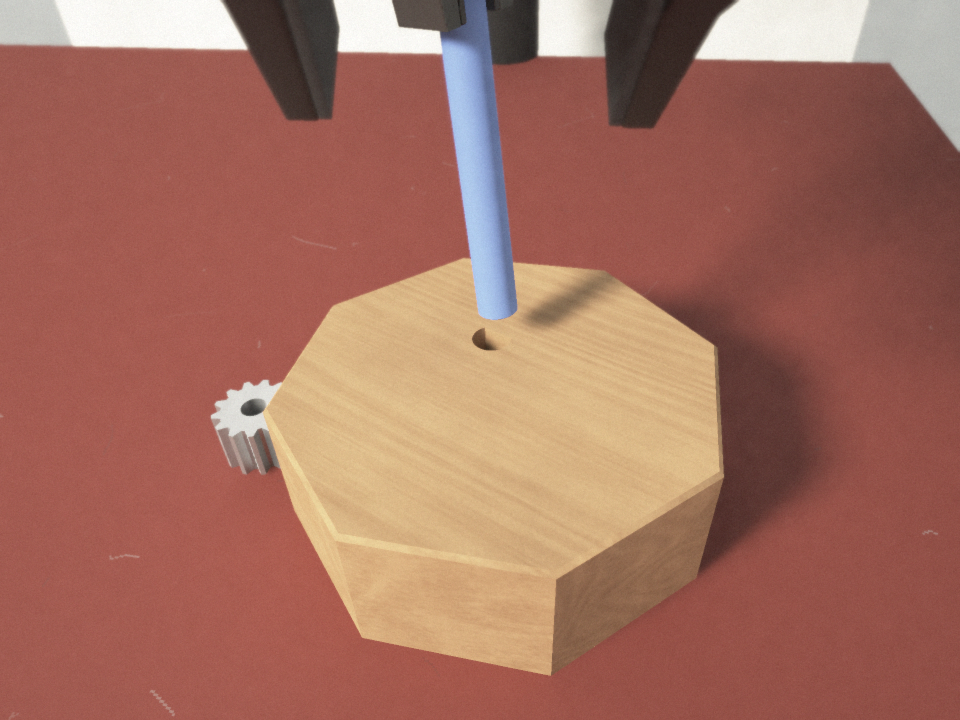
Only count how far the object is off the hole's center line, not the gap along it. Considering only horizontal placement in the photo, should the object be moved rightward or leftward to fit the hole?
It should be moved leftward.
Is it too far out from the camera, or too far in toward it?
Too far in toward the camera, 1 mm.
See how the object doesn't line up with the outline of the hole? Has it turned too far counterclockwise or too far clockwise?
clockwise
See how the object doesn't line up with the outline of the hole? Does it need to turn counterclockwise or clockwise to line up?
counterclockwise
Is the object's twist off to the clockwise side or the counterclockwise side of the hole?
clockwise
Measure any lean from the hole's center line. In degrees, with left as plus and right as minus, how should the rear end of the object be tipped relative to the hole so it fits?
-5°
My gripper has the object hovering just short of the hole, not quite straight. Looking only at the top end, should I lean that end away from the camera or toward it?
Toward the camera.
